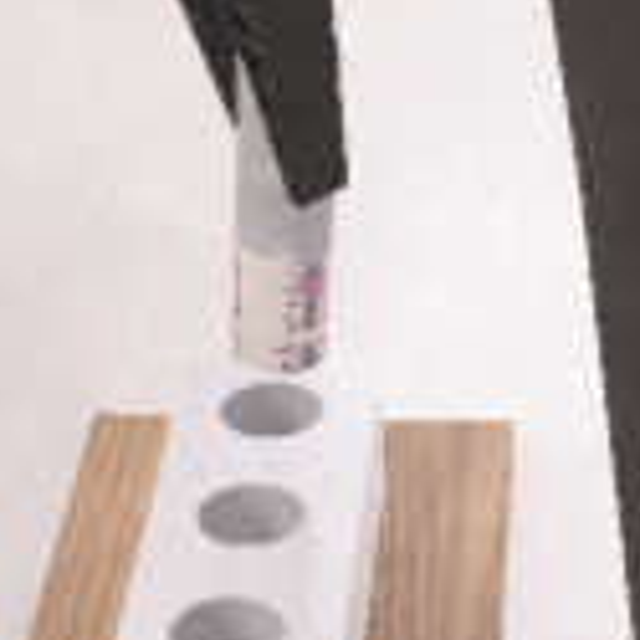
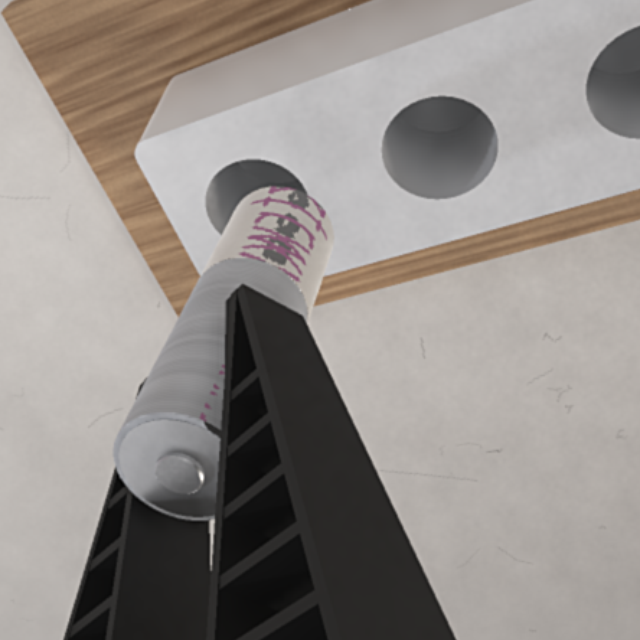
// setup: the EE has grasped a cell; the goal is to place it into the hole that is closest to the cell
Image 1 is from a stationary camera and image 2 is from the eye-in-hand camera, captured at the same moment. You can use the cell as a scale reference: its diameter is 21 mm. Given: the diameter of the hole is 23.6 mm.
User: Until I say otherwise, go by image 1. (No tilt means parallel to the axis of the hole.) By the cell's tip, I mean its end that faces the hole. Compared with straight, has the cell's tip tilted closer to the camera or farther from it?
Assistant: Closer to the camera.

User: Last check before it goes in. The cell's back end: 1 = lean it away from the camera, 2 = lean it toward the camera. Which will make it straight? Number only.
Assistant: 2

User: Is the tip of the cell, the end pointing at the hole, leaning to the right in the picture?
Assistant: No

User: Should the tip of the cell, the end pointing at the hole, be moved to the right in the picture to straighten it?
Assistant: Yes

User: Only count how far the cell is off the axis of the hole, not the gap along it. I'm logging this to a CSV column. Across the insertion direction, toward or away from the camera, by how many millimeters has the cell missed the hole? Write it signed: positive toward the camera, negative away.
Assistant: 11.0

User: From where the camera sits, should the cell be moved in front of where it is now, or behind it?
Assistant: behind

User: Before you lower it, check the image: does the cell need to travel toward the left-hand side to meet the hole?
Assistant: Yes

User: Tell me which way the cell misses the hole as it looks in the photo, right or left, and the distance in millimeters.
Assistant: Right, 2.1 millimeters
